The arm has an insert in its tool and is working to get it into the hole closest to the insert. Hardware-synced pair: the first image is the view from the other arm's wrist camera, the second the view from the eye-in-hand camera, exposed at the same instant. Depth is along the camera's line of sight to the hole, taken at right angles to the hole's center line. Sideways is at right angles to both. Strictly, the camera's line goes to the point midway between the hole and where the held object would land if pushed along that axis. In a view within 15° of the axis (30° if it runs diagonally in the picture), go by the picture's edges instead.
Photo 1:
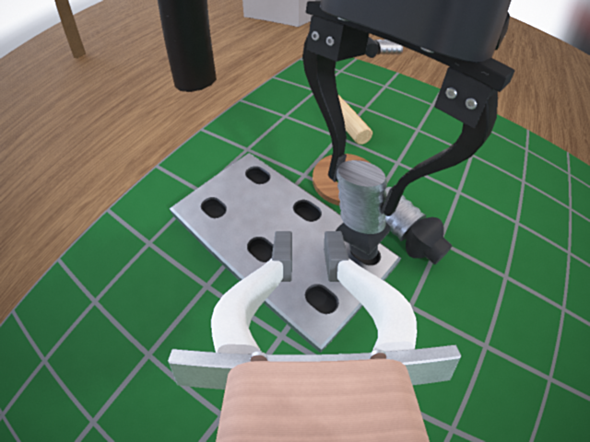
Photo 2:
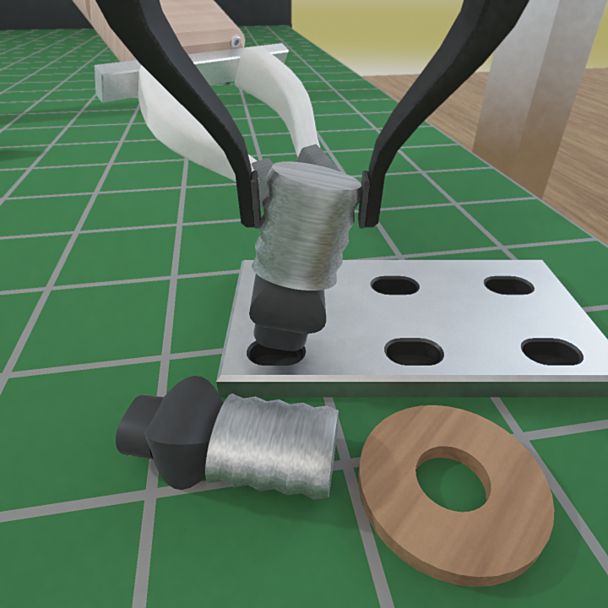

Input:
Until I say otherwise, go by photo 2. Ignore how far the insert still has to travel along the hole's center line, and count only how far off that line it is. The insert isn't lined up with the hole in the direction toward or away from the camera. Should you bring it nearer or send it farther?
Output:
Nearer
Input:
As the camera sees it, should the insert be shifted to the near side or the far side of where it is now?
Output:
the near side
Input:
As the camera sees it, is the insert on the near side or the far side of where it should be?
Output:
the far side
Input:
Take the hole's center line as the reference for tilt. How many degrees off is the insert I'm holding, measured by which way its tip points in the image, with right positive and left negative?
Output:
-12°
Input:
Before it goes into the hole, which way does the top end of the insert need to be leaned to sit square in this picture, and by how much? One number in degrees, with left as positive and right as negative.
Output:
12°
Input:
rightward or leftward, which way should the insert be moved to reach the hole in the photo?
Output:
leftward
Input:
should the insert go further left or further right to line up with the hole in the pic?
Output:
further left
